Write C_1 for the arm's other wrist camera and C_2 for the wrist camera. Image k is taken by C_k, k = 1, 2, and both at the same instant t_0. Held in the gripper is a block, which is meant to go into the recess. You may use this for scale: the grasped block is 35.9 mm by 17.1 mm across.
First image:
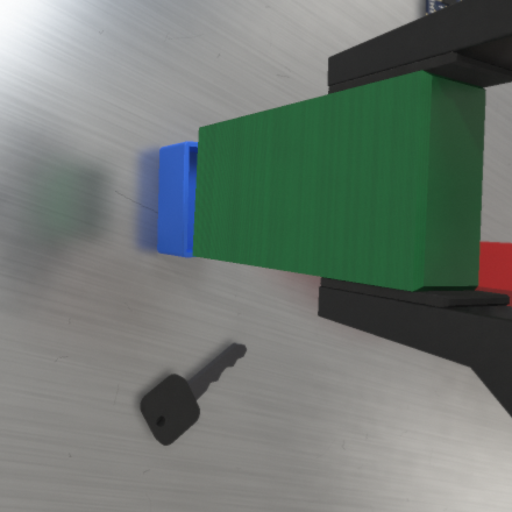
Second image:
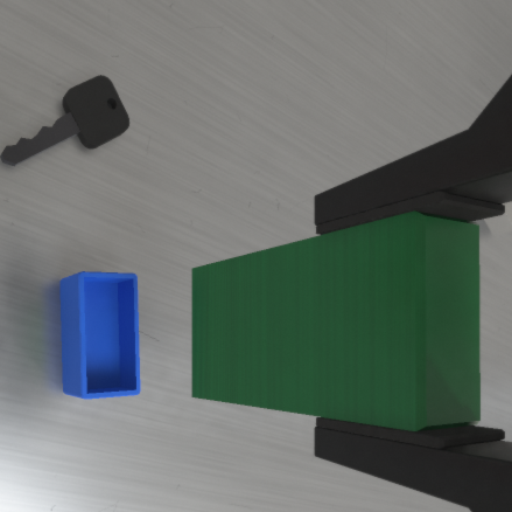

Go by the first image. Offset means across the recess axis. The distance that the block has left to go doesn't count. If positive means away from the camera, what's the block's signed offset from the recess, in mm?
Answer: -19.0 mm
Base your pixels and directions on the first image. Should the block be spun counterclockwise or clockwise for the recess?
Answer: Counterclockwise
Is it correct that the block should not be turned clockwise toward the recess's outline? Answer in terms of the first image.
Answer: Yes
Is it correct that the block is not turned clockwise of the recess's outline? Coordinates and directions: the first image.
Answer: No
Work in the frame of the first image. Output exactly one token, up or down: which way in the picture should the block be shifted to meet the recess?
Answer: down
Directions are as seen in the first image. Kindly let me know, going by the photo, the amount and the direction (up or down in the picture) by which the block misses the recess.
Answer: Up, 1.9 mm
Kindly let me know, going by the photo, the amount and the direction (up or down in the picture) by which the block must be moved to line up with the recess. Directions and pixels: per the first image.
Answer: Down, 1.9 mm
